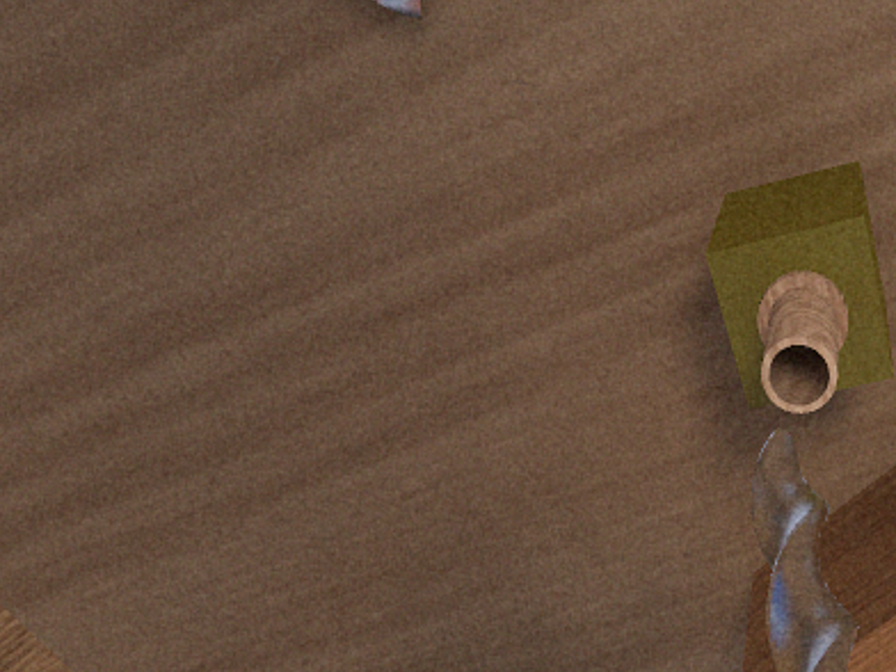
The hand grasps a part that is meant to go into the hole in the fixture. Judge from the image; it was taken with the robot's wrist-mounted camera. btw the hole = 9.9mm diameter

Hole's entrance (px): (799, 375)
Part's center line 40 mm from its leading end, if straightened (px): (766, 636)
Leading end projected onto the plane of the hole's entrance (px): (792, 351)
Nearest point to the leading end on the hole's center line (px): (790, 491)
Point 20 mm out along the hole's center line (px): (795, 426)
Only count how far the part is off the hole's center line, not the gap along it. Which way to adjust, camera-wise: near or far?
Far.
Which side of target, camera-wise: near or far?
Near.
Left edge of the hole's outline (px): (768, 372)
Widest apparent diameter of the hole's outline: 62 px
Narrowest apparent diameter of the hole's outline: 60 px
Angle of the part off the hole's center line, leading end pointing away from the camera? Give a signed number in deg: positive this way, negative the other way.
-2
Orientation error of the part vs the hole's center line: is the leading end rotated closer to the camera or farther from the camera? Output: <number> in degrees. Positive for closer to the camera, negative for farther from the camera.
2
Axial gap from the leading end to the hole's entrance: 40.9 mm
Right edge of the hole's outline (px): (829, 379)
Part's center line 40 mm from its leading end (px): (816, 650)
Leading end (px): (782, 463)
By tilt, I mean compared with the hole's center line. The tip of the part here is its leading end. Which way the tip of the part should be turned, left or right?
It should be turned to the right.
